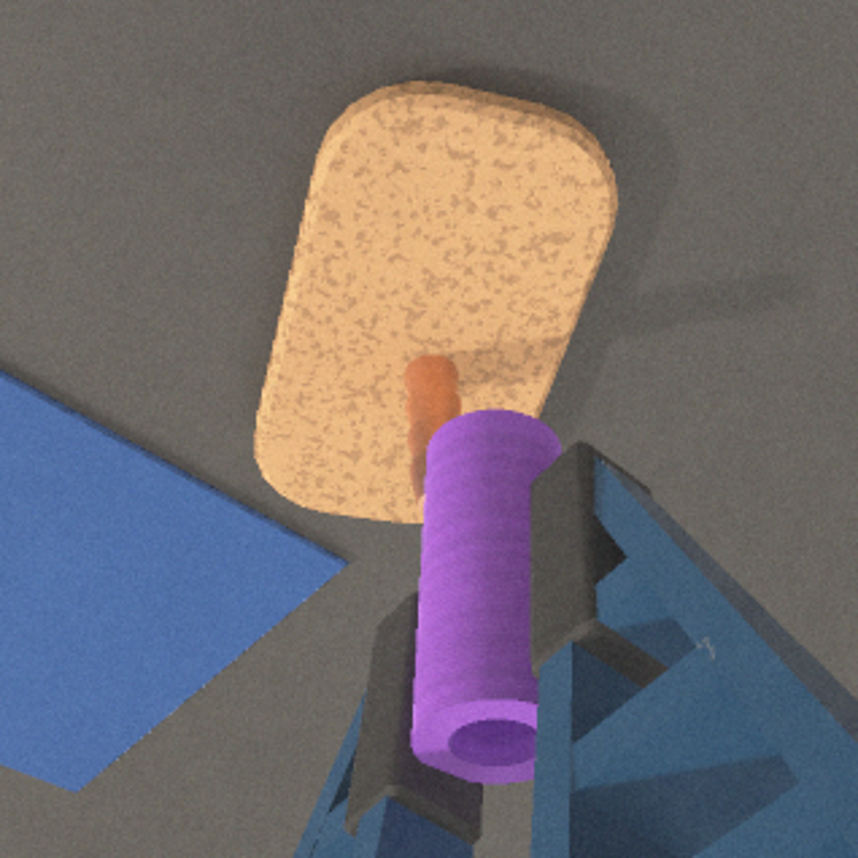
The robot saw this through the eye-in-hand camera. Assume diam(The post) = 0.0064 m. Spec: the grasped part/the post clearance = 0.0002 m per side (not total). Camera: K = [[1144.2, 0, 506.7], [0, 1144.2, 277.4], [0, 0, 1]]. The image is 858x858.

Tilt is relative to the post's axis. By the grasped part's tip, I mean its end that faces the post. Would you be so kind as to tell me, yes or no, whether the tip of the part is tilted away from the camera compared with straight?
No
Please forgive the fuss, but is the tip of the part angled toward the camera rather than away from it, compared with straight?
Yes
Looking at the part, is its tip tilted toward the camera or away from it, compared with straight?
toward
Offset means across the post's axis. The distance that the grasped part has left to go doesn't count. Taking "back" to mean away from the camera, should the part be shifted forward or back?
back
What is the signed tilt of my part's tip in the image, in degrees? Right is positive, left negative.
6.1°
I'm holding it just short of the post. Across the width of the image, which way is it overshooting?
To the right.
